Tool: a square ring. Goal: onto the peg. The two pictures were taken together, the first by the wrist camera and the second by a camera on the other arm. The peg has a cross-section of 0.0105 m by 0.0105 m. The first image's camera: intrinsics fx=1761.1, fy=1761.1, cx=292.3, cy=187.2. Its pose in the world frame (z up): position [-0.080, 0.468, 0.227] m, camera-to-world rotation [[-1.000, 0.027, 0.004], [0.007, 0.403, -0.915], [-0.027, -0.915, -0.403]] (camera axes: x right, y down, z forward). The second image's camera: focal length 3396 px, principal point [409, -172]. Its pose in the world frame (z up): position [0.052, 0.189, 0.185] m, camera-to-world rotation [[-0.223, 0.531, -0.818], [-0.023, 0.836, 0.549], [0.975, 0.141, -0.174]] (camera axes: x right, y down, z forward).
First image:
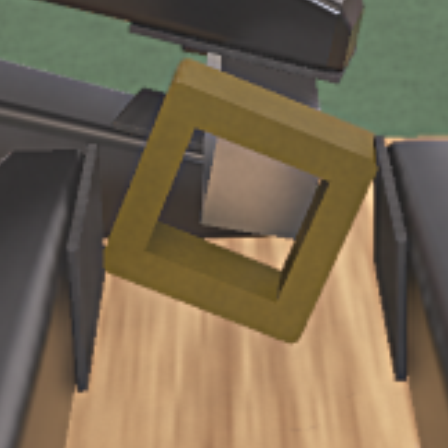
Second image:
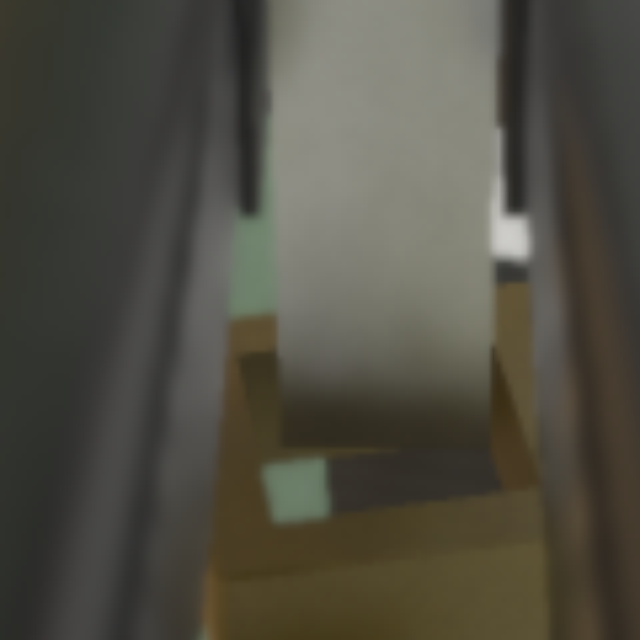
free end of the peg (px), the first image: [262, 185]
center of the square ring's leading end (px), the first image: [243, 186]
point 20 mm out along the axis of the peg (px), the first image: [266, 272]
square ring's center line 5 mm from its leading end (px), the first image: [238, 206]
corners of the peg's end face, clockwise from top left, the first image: [219, 127], [325, 145], [303, 241], [200, 224]
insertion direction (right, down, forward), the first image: [-0.03, -0.39, 0.92]
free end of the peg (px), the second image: [386, 376]
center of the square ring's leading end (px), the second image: [385, 419]
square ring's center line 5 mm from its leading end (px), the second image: [386, 495]
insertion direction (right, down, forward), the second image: [0.00, -0.82, -0.57]
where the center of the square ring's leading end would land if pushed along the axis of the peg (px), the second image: [385, 402]
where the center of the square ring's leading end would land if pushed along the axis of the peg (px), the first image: [243, 182]

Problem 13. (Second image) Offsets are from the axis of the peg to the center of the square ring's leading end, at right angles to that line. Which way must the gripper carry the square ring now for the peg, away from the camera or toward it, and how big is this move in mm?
Away from the camera, 1.9 mm.

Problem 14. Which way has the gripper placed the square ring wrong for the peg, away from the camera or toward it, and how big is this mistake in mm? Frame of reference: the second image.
Toward the camera, 1.9 mm.

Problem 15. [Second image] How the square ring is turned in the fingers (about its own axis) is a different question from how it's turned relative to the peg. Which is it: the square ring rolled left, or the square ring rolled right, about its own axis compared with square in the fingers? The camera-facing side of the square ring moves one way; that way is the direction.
right

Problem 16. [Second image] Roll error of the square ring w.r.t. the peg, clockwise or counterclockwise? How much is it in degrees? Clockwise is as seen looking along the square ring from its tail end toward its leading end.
clockwise, 11°

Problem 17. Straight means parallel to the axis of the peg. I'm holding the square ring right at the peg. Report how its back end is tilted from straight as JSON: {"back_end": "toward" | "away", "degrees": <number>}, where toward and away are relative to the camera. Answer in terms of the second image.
{"back_end": "toward", "degrees": 5}

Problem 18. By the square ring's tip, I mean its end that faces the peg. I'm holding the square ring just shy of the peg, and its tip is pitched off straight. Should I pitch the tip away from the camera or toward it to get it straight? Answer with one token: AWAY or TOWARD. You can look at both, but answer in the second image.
TOWARD

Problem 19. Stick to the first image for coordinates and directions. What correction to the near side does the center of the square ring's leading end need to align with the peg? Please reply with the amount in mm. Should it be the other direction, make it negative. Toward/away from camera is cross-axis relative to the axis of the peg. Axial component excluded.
-0.4

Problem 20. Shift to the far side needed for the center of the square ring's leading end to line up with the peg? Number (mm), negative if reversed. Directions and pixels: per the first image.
0.4

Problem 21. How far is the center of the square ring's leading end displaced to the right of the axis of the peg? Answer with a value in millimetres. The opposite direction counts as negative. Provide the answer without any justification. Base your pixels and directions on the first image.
-1.9

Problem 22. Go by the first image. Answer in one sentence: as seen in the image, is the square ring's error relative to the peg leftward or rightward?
Its error is leftward.
